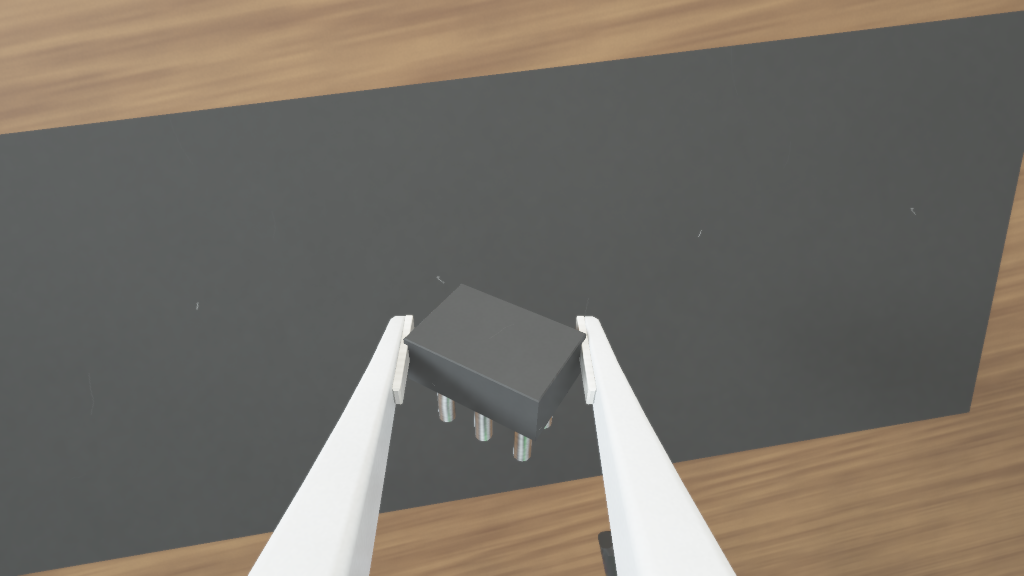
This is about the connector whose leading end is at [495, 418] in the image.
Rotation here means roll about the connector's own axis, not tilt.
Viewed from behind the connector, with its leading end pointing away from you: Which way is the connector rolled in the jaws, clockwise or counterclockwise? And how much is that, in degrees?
31° clockwise
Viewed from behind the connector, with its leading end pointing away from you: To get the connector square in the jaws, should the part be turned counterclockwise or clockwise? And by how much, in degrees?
31° counterclockwise
